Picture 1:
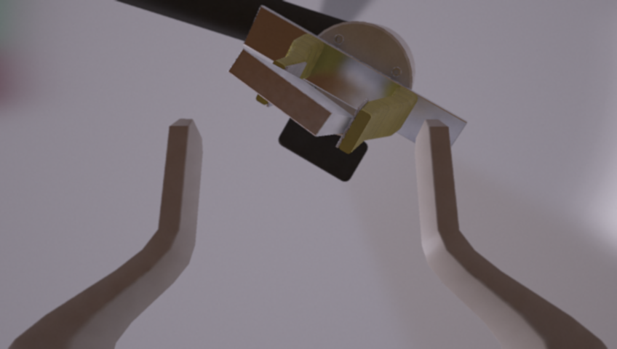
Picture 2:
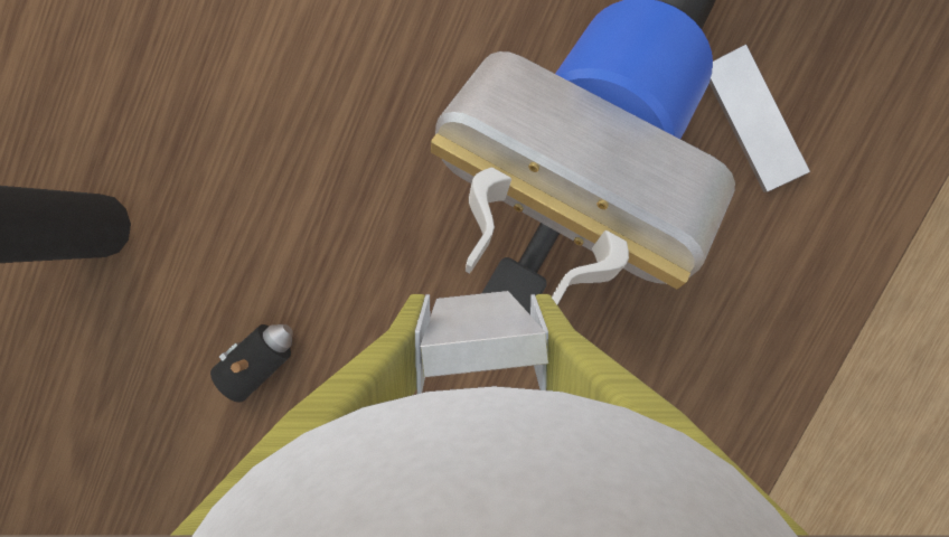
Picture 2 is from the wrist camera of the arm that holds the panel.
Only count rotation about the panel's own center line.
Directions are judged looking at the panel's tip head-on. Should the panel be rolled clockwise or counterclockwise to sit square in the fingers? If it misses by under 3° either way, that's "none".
counterclockwise

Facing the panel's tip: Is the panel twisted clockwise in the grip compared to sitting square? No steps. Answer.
yes
